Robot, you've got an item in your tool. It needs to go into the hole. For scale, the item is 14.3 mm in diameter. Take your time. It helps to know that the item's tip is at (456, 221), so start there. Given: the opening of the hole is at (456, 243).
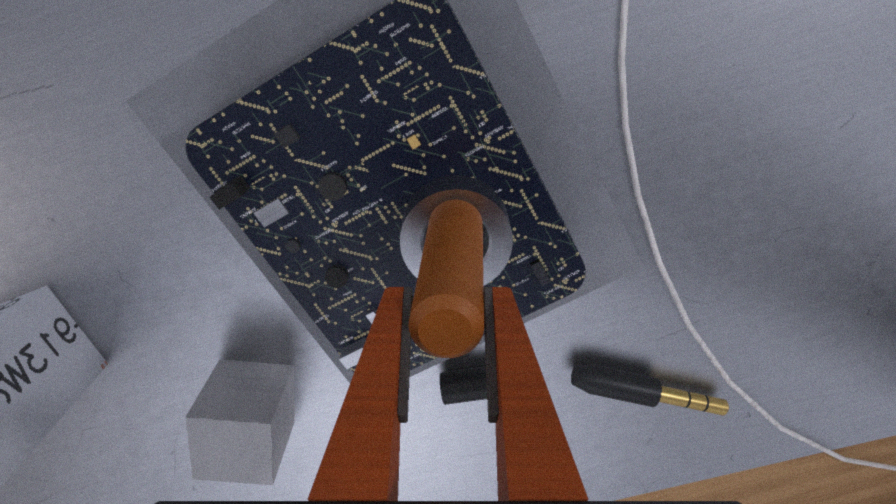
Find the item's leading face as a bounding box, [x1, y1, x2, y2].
[437, 204, 474, 239]
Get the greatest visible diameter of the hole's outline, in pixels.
66 px
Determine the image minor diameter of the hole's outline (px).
60 px
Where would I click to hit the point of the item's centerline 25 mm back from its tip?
(452, 263)
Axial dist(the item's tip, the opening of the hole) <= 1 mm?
yes
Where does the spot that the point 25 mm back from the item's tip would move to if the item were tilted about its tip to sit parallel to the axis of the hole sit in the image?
(457, 263)
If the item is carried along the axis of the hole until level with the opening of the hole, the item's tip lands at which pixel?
(455, 221)
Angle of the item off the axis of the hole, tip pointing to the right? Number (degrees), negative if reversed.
3
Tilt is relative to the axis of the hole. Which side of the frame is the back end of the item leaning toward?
Left
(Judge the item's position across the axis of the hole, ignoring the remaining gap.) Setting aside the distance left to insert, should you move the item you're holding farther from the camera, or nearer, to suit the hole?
Farther
